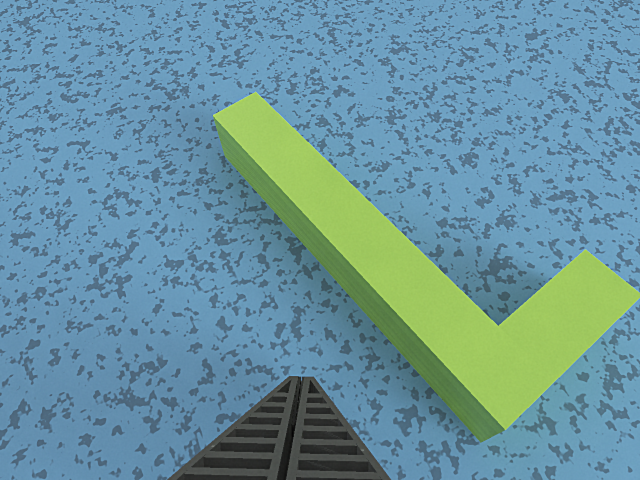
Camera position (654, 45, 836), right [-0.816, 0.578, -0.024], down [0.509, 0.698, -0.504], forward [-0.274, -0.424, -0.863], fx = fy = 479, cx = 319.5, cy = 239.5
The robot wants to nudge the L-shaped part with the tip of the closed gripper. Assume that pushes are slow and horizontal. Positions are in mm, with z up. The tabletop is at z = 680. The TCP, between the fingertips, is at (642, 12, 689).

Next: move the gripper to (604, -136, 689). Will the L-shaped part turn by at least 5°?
No.

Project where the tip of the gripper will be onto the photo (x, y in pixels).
(189, 67)
